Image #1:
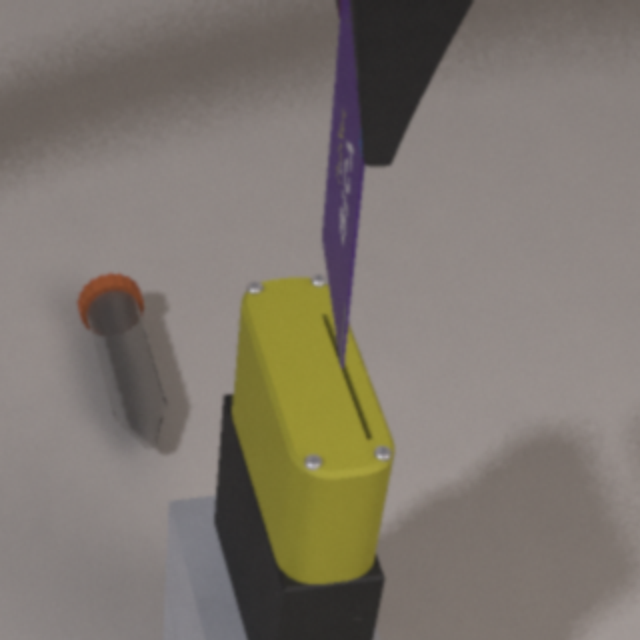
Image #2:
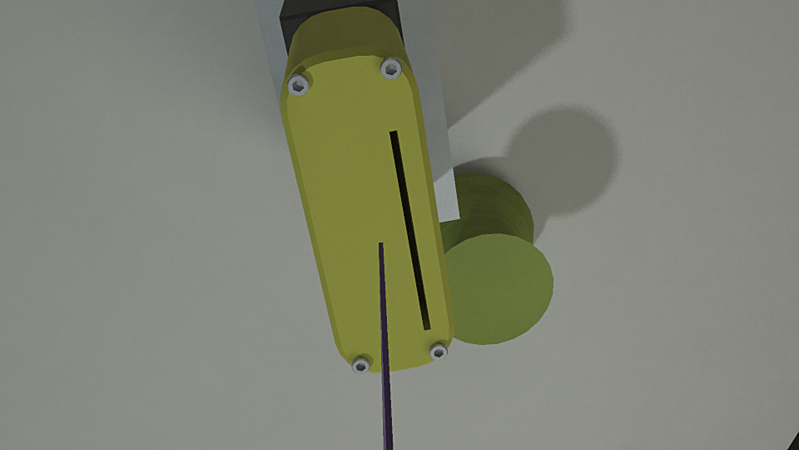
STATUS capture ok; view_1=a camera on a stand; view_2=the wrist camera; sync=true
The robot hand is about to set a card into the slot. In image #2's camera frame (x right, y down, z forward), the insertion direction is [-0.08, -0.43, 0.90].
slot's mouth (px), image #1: [346, 374]
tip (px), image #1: [332, 300]
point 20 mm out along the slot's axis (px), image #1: [354, 323]
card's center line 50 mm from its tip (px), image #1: [346, 149]
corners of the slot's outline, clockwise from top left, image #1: [321, 315], [327, 314], [372, 437], [366, 438]
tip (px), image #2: [383, 358]
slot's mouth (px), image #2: [411, 236]
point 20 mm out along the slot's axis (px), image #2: [419, 277]
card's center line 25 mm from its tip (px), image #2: [386, 441]
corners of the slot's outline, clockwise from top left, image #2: [389, 133], [397, 132], [430, 327], [423, 329]
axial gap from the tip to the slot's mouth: 36.6 mm
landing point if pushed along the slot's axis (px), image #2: [374, 272]
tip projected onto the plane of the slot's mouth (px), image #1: [319, 396]

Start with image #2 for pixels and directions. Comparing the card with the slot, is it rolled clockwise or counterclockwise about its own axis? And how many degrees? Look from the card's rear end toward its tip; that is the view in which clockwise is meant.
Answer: clockwise, 9 degrees

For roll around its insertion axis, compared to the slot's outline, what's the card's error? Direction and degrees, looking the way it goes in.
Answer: Clockwise 9°

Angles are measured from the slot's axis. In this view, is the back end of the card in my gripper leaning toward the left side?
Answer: Yes

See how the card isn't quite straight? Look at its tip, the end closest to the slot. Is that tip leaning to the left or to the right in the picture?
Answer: Right

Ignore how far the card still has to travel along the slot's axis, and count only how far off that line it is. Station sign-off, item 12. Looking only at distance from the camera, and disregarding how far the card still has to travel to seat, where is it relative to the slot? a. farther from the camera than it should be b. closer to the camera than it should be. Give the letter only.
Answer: a

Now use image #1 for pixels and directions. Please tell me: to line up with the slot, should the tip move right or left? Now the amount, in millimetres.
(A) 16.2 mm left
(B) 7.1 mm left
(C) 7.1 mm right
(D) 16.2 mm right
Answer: C

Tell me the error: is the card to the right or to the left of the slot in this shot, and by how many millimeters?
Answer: To the left, 7.1 millimeters

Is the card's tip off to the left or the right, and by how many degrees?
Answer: The right, 2°

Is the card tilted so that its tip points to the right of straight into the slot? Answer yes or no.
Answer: yes

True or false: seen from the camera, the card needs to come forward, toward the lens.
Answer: False

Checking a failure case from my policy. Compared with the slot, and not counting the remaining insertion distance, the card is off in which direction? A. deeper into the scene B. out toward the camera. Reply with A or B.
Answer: B
